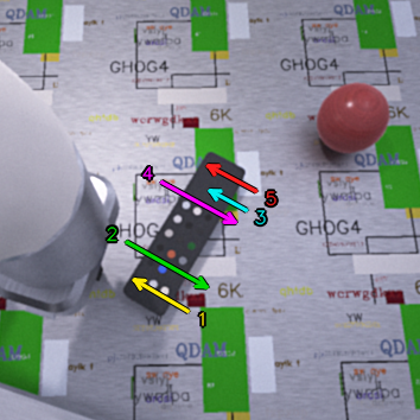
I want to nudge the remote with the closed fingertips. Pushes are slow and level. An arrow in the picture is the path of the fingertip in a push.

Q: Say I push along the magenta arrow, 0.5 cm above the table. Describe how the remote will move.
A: It slides, and turns clockwise by about 40° (seen from above).
